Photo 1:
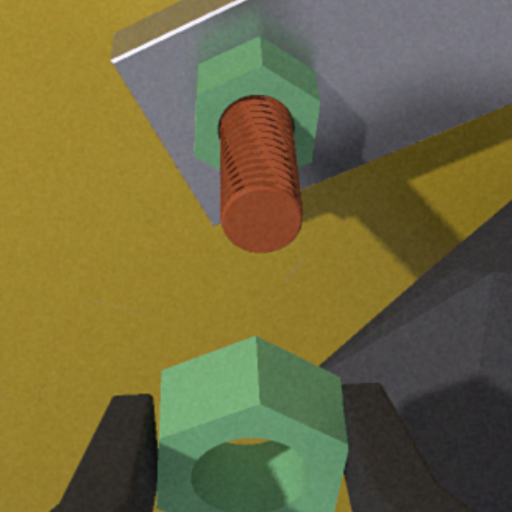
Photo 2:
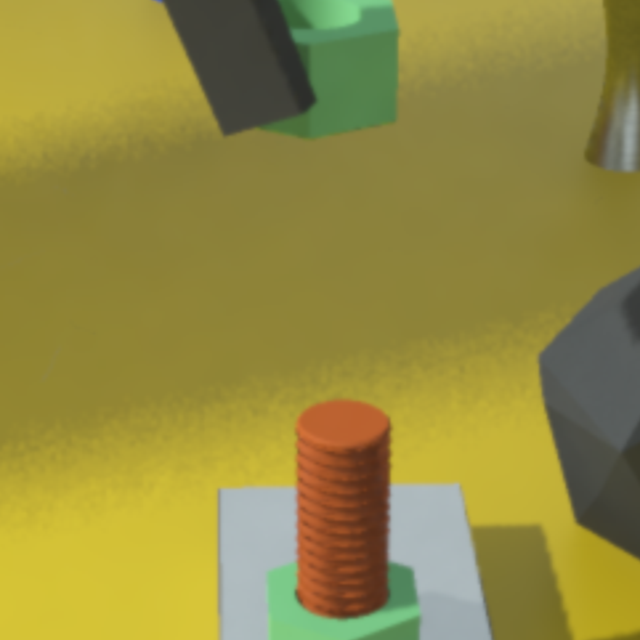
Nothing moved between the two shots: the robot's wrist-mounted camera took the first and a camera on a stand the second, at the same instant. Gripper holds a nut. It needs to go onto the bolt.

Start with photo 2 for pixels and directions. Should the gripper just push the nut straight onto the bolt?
Not yet. Move the nut 4.5 mm right and 1.7 mm farther from the camera. Then slide it straight on.
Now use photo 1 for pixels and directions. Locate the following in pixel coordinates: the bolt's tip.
(262, 221)
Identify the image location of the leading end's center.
(246, 407)
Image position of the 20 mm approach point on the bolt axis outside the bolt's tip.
(268, 313)
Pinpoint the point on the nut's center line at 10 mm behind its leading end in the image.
(249, 476)
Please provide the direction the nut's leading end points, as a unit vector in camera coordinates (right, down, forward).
[-0.02, -0.69, 0.72]
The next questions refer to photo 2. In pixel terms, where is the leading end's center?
(305, 104)
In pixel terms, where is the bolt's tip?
(343, 420)
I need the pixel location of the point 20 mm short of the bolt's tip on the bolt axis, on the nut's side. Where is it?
(344, 269)
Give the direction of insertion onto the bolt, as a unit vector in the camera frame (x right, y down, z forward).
[-0.05, 0.83, 0.56]
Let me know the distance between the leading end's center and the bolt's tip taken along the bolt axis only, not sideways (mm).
40.1 mm
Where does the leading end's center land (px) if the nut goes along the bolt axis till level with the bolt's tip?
(307, 427)
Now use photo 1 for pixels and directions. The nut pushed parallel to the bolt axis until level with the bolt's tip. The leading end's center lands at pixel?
(239, 201)
